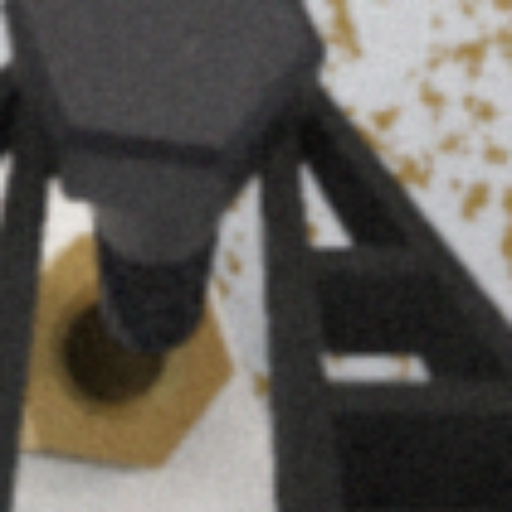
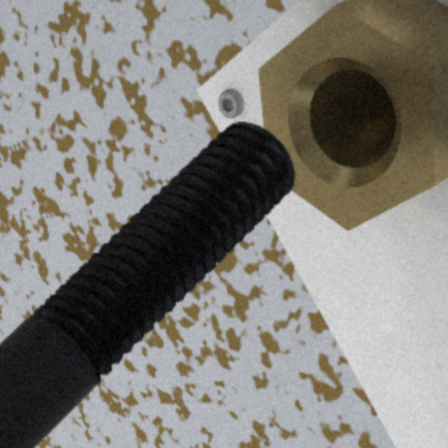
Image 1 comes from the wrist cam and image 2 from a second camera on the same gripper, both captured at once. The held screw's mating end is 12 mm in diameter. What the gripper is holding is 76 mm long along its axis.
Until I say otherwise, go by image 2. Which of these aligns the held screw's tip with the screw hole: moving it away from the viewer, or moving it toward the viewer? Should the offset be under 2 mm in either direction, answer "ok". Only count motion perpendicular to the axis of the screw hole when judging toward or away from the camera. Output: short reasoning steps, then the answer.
Image 2: tip at (259, 158), screw hole at (341, 124)
Image 1: tip at (153, 303), screw hole at (120, 348)
Let g be the gap along the axis, d the offset away from image 2's camera, and s the offset downward in image 2
s ≈ -1.1 mm
In image 2 it looks 10.5 mm out along the axis: 0.62 g + 0.78 d + 0.01 s = 10.5
In image 1 it looks -3.4 mm across the axis (down is positive): -1.0 d - 0.1 s = -3.4
Solving: g = 12.5 mm, d = 3.5 mm
So: Toward

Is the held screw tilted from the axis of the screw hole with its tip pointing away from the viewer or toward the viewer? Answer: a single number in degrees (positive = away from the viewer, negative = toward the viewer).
-11

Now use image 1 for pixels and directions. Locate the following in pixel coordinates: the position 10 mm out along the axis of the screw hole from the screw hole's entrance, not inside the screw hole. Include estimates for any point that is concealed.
(145, 339)

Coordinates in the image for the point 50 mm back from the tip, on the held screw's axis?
(159, 153)

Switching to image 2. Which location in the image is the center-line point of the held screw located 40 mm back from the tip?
(47, 365)

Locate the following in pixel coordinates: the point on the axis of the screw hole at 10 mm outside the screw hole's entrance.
(294, 149)

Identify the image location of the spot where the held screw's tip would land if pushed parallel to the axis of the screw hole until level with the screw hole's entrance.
(318, 127)

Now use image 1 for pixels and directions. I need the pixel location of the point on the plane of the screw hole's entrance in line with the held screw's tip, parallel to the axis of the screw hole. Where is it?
(122, 317)

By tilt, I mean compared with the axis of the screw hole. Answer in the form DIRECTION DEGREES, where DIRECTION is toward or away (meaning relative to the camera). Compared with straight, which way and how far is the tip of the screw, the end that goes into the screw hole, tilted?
away 13

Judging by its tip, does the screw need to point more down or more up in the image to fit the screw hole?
up

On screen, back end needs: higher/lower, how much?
Lower, 12°
